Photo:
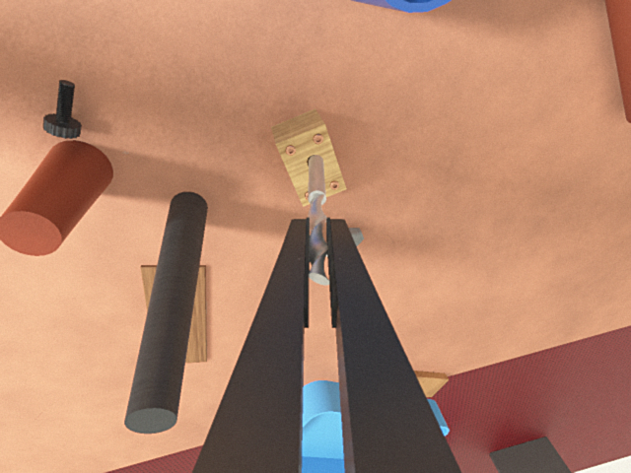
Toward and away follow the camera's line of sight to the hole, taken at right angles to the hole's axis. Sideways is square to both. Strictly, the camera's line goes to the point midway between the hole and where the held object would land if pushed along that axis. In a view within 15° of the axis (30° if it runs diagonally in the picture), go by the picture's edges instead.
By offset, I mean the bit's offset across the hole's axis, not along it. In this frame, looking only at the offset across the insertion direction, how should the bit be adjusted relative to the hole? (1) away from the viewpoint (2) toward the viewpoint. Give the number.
1
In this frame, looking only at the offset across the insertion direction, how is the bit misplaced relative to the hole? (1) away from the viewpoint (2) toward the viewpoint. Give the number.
2
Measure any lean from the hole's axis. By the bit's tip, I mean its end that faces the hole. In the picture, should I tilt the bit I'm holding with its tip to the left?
Yes
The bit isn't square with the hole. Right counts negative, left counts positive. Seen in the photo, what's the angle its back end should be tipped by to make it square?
-9°
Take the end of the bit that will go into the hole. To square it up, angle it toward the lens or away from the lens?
Toward the lens
